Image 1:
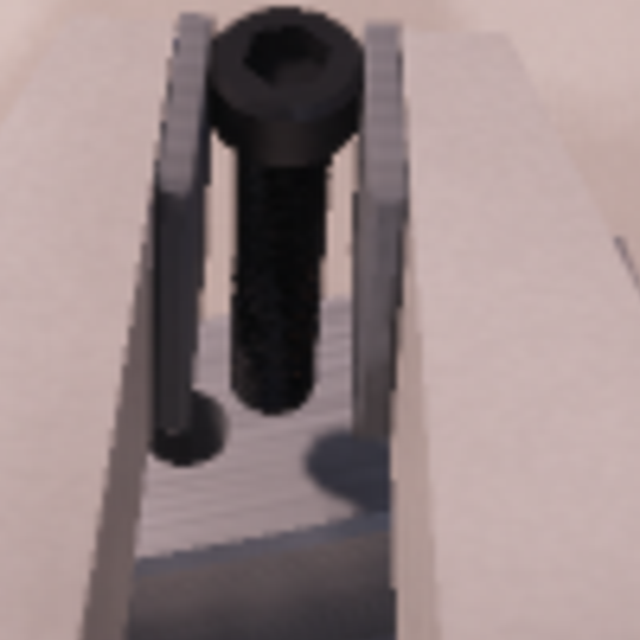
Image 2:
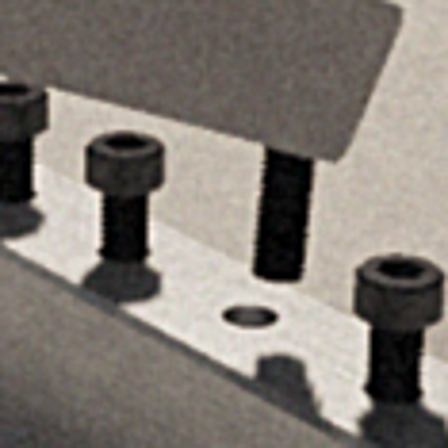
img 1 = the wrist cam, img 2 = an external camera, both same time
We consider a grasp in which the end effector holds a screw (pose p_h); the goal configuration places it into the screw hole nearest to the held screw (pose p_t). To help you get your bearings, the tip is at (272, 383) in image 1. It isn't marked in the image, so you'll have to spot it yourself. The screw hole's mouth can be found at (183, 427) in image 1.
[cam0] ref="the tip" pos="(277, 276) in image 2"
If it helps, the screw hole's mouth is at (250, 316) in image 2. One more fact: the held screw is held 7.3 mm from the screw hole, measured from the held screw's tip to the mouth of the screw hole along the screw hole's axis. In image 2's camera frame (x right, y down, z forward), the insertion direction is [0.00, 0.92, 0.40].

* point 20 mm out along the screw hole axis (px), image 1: (193, 283)
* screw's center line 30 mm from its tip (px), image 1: (285, 101)
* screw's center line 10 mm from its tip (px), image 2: (286, 186)
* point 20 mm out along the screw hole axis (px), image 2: (256, 145)
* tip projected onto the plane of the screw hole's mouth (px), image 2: (274, 338)
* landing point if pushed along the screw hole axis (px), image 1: (266, 431)
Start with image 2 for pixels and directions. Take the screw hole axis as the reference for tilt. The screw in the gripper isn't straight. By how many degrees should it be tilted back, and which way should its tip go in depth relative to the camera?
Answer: 4°, tip away from the camera
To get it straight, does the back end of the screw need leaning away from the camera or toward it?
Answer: Toward the camera
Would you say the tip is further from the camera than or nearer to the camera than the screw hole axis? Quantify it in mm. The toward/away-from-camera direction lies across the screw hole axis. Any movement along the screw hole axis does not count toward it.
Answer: nearer, 5.2 mm
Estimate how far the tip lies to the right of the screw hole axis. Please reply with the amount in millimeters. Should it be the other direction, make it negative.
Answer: +2.7
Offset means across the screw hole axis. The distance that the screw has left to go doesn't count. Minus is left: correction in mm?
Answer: -2.7 mm
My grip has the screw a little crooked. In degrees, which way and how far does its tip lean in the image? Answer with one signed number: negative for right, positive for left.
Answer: 3°
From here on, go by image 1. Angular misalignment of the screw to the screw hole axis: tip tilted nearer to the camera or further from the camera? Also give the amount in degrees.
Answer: nearer, 5 deg
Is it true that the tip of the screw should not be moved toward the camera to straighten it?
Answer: Yes
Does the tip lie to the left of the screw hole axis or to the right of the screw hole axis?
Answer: right
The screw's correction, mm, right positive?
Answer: -5.9 mm
